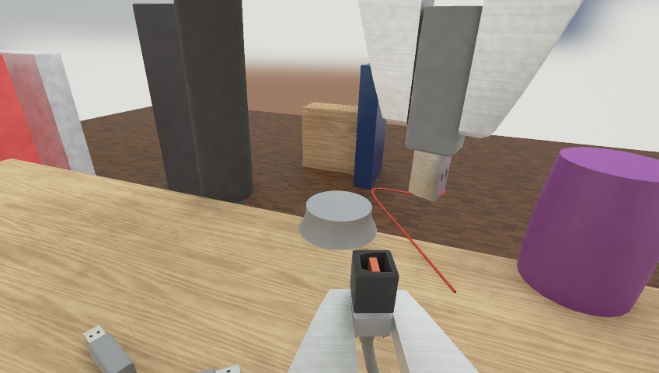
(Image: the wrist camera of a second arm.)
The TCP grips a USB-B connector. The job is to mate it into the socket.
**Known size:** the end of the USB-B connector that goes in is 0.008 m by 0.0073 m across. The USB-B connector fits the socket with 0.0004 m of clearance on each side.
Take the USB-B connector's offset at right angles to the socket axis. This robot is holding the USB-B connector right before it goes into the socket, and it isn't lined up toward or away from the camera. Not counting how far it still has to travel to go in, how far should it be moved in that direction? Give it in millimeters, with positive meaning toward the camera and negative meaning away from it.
+3.6 mm
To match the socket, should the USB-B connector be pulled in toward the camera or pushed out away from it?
Pulled in
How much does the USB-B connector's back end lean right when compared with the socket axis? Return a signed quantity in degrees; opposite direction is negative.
0
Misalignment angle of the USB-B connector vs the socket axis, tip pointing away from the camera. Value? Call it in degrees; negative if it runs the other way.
0
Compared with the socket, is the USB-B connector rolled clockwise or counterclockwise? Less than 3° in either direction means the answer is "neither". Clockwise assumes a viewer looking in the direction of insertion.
Clockwise
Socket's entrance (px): (374,262)
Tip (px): (425,192)
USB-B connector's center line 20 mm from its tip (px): (439,114)
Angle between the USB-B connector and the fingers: 0°
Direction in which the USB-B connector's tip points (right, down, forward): [-0.03, 0.91, 0.41]
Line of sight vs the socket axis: 53°
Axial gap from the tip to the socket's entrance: 21.8 mm
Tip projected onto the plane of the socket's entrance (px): (413,261)
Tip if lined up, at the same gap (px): (382,192)
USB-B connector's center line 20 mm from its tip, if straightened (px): (439,114)
